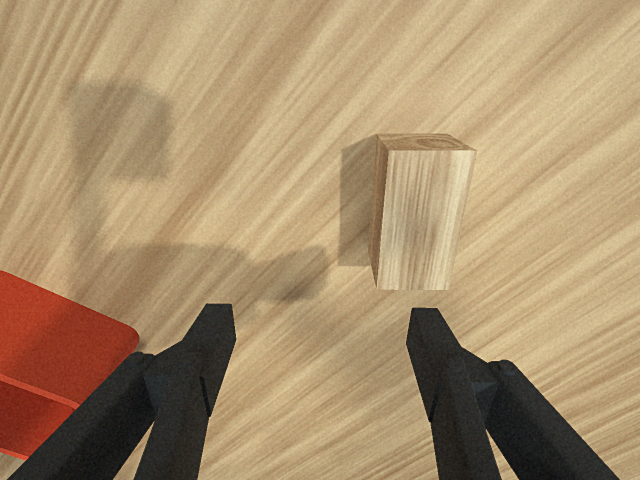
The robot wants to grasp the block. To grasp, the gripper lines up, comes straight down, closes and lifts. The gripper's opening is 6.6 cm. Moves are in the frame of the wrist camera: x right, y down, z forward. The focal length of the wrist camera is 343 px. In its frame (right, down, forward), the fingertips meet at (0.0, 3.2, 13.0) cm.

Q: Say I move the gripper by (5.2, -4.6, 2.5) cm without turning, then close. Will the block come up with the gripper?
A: No.

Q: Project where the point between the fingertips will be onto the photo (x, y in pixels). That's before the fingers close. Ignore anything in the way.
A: (436, 210)

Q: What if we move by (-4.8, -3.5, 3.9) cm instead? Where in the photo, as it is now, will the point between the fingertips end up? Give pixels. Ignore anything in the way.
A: (223, 233)

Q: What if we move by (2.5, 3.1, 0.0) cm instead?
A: (388, 405)

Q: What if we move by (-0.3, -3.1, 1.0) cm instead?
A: (313, 242)

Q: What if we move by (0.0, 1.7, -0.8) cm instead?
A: (321, 378)

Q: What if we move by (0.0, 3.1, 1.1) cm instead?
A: (321, 392)

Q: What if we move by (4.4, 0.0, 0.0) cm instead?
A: (438, 324)

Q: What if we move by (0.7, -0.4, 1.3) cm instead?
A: (337, 307)

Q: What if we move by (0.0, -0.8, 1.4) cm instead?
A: (321, 297)
